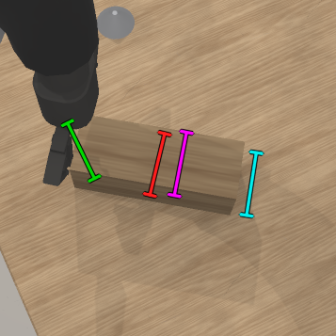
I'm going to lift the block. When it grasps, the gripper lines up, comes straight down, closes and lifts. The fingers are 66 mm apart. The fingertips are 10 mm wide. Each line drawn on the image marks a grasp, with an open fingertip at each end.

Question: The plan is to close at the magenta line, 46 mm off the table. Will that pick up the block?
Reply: Yes.
